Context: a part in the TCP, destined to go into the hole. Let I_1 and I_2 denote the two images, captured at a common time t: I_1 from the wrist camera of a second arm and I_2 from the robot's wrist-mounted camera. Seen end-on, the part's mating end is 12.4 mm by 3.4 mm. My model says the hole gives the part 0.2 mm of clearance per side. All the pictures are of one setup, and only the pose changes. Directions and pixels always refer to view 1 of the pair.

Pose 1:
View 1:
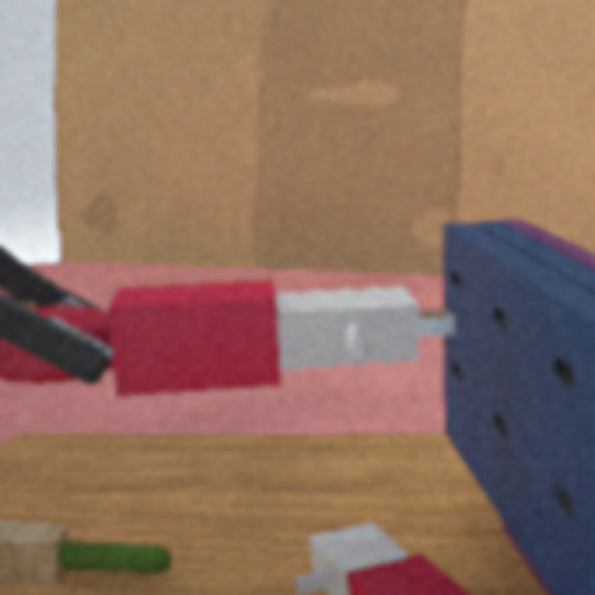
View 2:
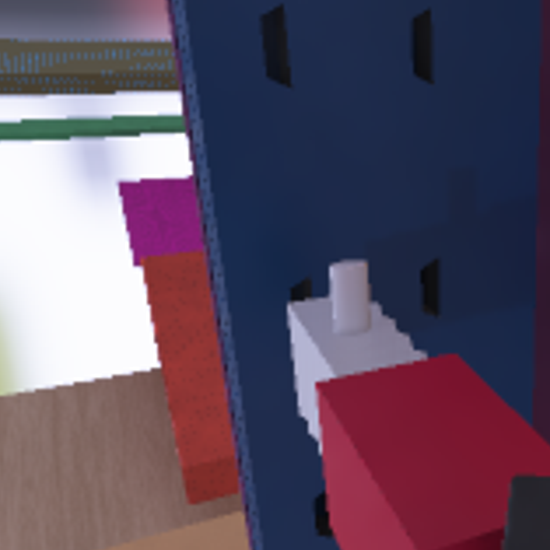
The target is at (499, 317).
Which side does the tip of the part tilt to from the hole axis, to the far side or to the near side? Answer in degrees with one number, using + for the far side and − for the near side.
0

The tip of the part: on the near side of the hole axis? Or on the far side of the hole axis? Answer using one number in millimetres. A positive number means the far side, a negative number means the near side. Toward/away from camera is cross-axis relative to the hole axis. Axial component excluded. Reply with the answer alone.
0.0

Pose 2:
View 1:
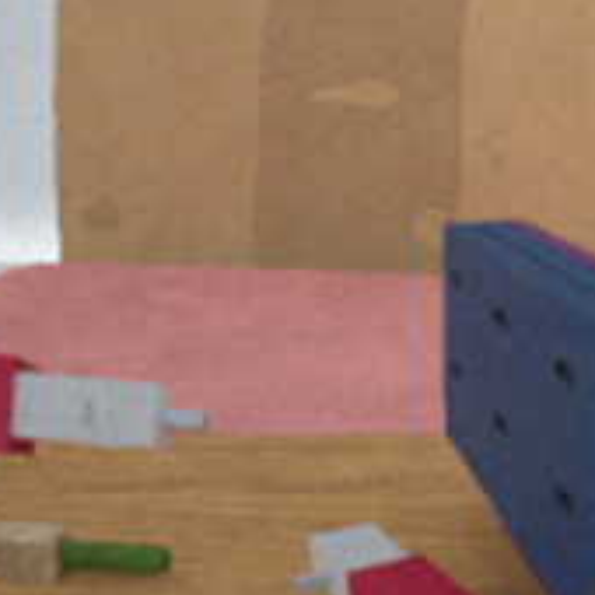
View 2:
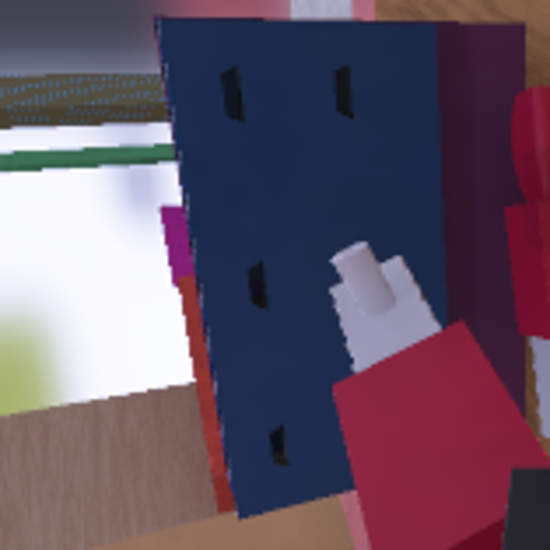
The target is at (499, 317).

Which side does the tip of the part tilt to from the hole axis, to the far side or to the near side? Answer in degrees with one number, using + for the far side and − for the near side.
-3

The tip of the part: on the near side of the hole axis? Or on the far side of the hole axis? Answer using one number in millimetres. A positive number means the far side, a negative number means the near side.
-11.6

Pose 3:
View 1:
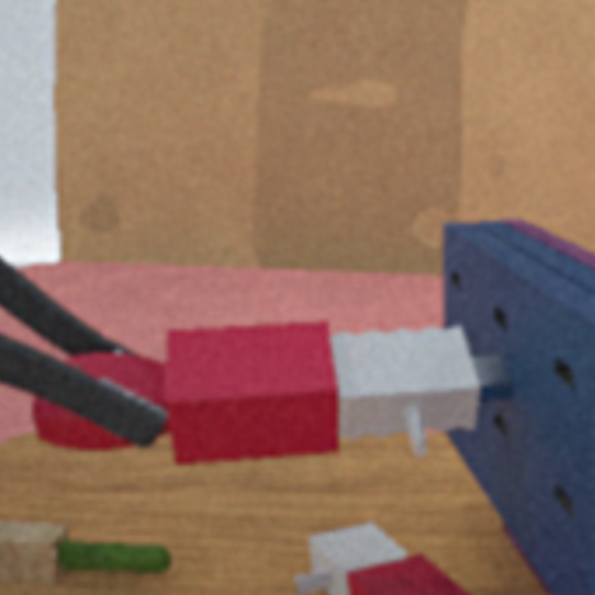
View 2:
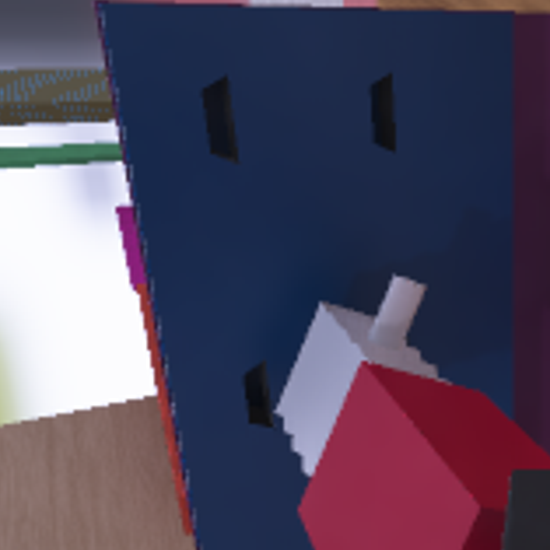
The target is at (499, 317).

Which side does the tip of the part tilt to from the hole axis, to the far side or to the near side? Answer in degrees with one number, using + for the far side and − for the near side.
0

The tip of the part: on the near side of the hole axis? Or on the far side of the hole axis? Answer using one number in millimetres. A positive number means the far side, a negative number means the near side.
-3.9

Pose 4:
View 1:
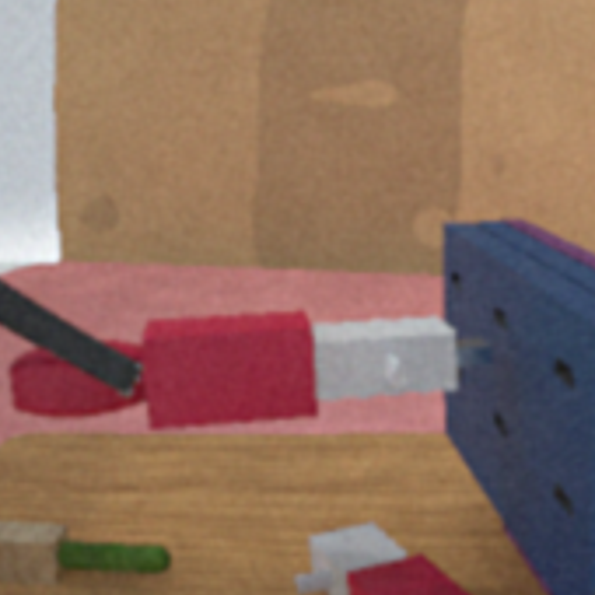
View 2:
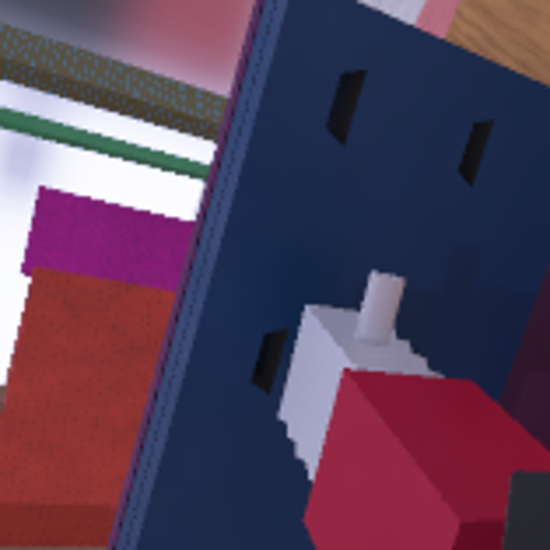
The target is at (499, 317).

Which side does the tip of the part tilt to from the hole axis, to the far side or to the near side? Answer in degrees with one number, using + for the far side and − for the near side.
1

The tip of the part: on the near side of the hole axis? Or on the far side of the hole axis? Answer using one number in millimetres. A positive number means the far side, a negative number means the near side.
-3.8
